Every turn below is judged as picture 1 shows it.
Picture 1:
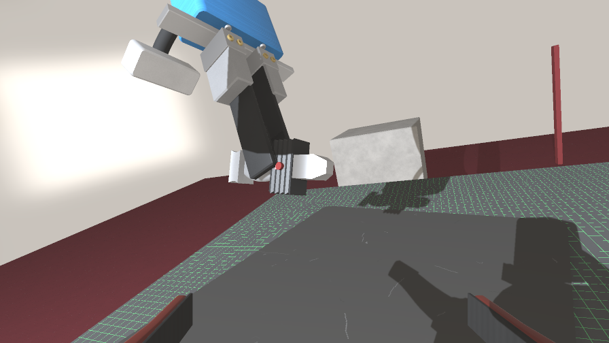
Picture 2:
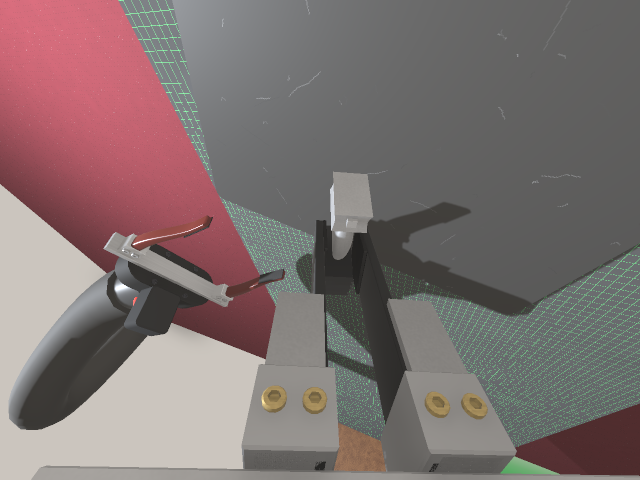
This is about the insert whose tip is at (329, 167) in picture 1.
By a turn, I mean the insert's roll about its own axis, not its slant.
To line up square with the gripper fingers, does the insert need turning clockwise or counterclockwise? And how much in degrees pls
counterclockwise, 2°
